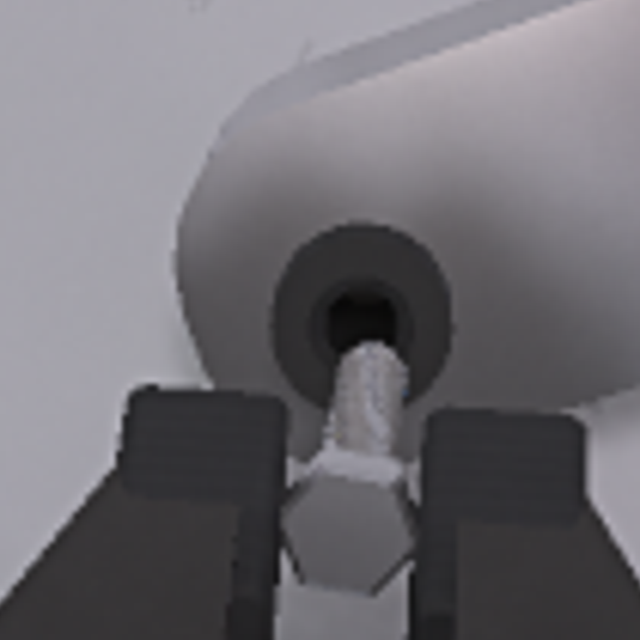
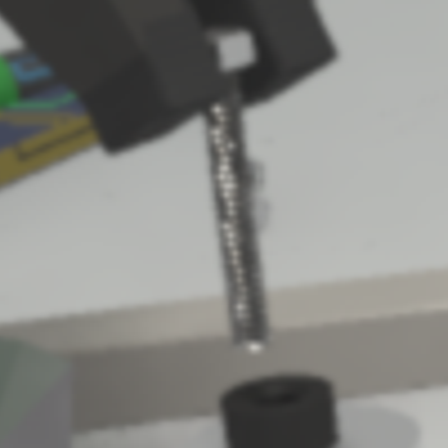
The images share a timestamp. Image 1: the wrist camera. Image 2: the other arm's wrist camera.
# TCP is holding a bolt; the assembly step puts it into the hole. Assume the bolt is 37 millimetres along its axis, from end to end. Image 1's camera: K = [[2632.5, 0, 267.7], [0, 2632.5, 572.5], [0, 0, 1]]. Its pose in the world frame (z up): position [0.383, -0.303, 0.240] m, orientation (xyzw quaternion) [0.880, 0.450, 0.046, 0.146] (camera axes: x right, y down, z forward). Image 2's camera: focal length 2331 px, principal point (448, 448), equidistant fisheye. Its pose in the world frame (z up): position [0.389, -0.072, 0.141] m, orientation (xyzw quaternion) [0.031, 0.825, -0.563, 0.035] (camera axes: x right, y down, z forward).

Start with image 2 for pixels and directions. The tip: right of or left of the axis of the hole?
Left
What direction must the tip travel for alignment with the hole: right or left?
Right
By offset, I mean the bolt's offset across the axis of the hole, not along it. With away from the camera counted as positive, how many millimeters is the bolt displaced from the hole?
0.7 mm
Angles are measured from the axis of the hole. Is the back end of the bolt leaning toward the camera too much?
No
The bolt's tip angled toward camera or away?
toward
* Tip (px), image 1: (371, 375)
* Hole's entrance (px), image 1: (361, 329)
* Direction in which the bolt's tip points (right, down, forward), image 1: [0.08, -0.32, 0.94]
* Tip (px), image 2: (252, 344)
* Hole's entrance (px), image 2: (276, 393)
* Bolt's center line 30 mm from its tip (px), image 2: (220, 93)
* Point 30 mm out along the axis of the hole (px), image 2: (245, 147)
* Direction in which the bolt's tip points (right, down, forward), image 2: [0.10, 0.94, 0.33]
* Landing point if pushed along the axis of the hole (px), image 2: (258, 394)
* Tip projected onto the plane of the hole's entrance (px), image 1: (372, 356)
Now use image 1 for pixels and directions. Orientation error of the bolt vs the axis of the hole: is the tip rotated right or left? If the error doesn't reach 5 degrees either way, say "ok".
ok
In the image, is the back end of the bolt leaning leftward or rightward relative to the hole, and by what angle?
Leftward, 2°
